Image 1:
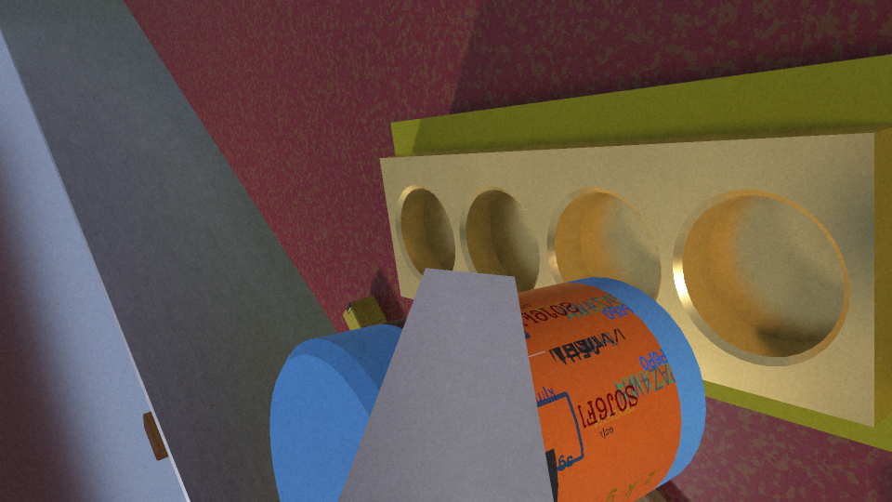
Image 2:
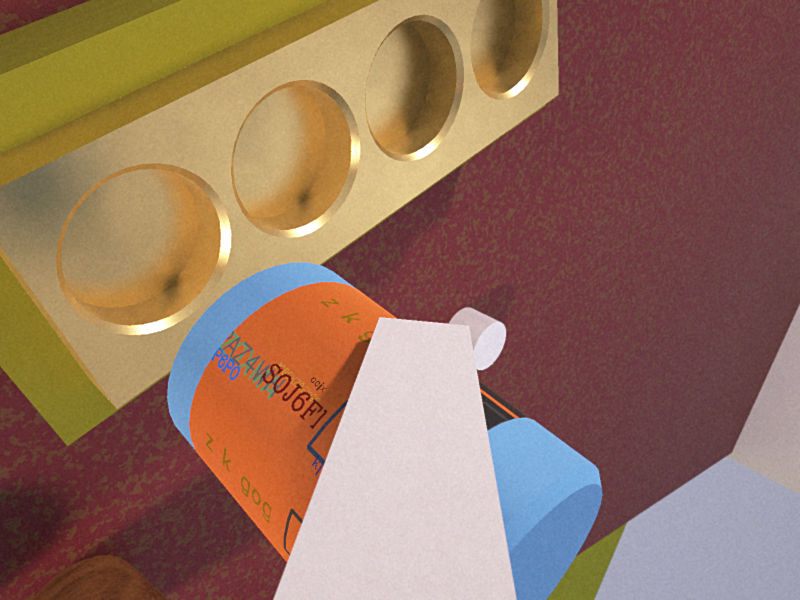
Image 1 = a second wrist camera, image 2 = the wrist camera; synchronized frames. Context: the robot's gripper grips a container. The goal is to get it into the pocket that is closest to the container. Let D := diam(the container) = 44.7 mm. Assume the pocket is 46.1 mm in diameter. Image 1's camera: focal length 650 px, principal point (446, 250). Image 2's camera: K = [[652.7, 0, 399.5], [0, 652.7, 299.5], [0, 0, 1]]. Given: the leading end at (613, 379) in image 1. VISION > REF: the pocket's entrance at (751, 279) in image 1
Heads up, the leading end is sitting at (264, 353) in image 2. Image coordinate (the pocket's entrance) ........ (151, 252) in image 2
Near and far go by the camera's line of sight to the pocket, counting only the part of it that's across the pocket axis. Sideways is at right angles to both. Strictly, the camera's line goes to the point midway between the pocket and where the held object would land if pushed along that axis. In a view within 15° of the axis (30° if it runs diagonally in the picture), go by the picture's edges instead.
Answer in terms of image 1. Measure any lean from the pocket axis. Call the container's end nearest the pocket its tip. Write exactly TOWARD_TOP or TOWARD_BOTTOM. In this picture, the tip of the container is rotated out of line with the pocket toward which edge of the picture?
TOWARD_BOTTOM
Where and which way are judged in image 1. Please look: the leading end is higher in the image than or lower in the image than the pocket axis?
Lower
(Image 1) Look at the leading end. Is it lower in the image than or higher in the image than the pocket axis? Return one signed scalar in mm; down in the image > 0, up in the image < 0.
6.9
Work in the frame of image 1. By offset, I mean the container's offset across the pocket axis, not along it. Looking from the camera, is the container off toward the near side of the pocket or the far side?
Near side
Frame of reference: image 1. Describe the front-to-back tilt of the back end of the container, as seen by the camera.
Leaning toward the camera
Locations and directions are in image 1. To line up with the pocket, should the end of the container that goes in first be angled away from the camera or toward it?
toward
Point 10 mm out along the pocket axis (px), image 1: (731, 288)
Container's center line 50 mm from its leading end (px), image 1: (426, 451)
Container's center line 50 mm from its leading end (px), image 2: (432, 512)
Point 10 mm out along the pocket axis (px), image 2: (169, 264)
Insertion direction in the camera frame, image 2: [-0.70, -0.37, 0.61]
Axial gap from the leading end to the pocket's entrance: 65.5 mm
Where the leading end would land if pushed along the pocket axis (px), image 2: (125, 251)
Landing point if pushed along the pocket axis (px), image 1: (773, 297)
